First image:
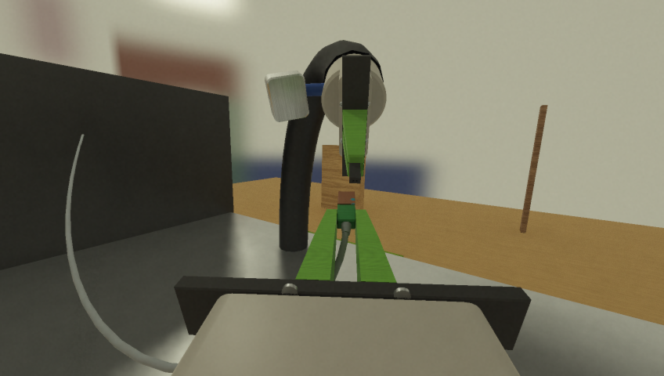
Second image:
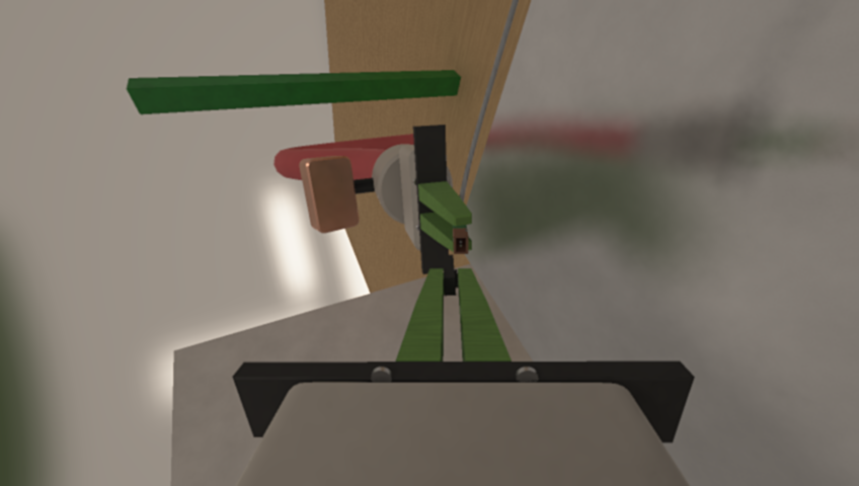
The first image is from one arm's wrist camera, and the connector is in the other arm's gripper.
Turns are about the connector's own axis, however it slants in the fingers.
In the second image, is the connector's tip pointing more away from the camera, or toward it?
Away
